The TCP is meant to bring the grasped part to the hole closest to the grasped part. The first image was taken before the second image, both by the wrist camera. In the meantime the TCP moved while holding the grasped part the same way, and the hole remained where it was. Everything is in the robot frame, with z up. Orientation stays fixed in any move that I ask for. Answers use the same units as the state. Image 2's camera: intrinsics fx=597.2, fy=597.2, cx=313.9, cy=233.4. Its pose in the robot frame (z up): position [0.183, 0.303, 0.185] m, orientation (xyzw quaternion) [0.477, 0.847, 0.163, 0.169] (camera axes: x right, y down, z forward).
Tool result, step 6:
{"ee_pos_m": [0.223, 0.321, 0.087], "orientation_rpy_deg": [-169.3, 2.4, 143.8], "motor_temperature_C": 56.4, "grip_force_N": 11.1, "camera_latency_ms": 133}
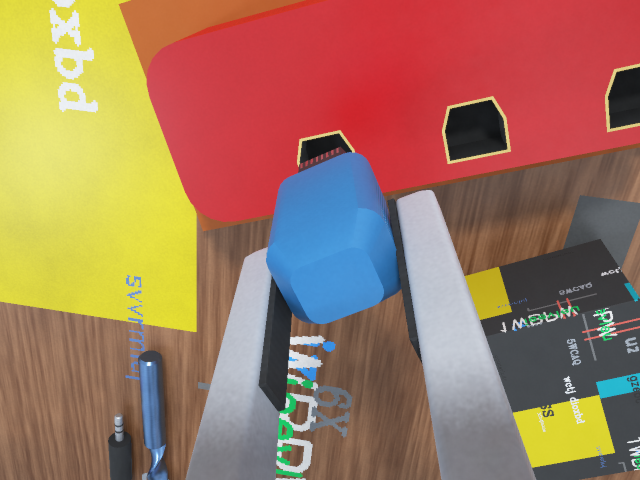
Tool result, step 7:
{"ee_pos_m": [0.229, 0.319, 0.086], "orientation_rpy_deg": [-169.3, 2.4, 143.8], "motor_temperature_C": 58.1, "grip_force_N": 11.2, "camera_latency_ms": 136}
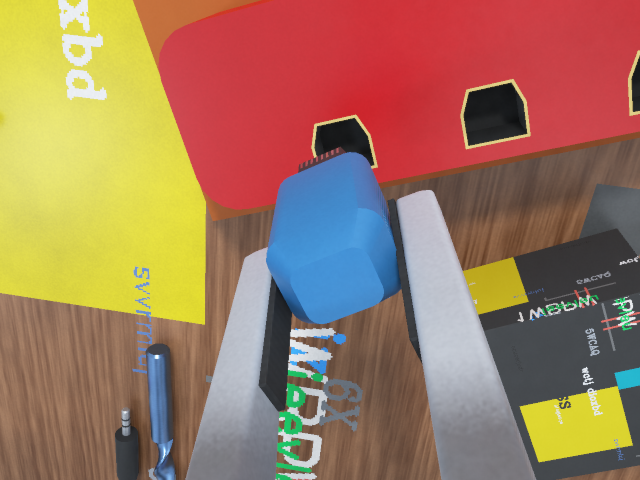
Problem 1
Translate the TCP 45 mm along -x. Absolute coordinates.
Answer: [0.184, 0.319, 0.086]

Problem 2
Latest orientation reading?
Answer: [-169.3, 2.4, 143.8]

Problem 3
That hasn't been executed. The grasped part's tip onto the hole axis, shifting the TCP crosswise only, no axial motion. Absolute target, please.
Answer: [0.229, 0.319, 0.086]

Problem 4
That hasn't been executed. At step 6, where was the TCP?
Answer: [0.223, 0.321, 0.087]
